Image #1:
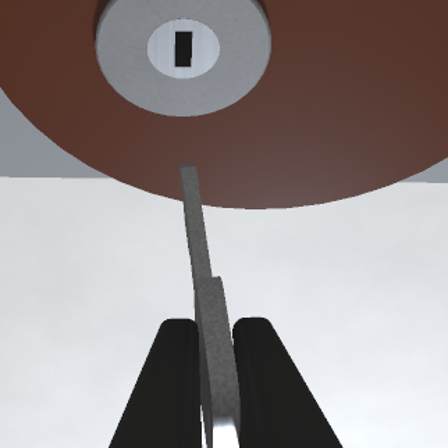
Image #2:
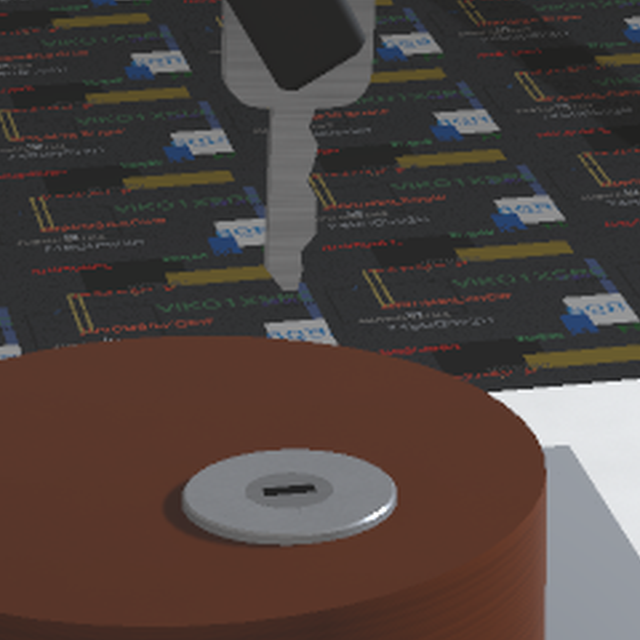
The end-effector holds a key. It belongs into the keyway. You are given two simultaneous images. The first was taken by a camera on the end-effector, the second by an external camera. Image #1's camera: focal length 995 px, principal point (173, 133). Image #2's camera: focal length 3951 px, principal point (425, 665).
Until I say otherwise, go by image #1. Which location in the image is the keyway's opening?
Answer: (183, 49)
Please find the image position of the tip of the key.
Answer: (186, 168)
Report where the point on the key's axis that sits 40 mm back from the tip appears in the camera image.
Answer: (218, 396)
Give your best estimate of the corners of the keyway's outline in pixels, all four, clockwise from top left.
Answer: (175, 31), (192, 31), (191, 67), (174, 66)
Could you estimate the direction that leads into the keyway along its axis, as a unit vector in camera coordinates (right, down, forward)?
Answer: [0.00, -0.64, 0.77]
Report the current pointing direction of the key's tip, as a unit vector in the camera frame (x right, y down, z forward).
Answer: [-0.09, -0.69, 0.72]
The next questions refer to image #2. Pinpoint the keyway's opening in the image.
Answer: (289, 490)
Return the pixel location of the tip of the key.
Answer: (288, 288)
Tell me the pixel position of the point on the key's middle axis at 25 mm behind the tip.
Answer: (294, 116)
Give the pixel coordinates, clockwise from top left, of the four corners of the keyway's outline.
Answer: (261, 488), (313, 483), (317, 492), (265, 496)
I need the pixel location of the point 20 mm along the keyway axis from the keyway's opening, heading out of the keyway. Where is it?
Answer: (286, 363)
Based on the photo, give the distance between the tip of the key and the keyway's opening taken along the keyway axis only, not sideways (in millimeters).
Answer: 31.5 mm
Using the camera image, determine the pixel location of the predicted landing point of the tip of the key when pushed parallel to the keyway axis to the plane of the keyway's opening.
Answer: (293, 489)
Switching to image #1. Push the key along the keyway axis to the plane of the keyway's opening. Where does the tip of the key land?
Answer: (185, 52)
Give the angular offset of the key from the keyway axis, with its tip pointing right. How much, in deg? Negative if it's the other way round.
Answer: -5
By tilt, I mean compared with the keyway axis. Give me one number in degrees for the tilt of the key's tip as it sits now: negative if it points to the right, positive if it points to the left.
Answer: +5°
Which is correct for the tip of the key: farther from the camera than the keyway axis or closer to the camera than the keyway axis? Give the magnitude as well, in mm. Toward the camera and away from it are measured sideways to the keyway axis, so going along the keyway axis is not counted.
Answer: Farther, 0.7 mm
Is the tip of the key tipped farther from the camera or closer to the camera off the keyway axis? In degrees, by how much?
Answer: Closer, 5 degrees
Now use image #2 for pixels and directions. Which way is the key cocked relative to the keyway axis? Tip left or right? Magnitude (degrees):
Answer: Left, 3 degrees
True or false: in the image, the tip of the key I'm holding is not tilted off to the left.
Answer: False
